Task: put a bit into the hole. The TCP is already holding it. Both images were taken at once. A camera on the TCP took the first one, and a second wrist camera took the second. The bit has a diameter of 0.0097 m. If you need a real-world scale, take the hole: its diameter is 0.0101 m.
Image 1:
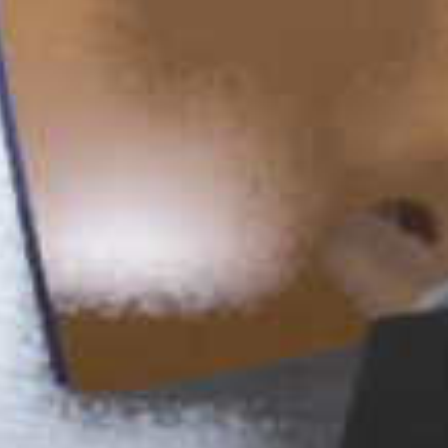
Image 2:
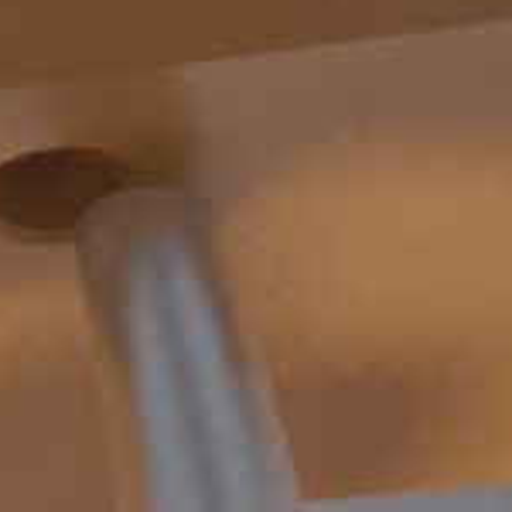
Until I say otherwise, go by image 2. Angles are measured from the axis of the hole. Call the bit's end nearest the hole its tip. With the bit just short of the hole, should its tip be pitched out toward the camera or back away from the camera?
Out toward the camera
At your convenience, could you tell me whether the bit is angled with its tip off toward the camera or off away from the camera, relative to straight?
Away
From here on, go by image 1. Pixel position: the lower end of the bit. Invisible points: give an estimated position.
(357, 244)
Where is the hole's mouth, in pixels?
(399, 238)
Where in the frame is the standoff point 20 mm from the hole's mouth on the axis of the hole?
(432, 255)
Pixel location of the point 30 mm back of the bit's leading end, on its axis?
(418, 296)
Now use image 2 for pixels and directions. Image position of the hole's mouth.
(57, 198)
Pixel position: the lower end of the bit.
(146, 221)
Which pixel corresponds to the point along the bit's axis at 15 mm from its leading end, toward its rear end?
(198, 454)
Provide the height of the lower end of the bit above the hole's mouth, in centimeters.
0.18 cm
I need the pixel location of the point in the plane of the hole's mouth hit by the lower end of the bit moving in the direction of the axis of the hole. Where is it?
(140, 196)
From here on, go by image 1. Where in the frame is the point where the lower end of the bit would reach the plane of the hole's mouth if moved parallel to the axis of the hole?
(355, 243)
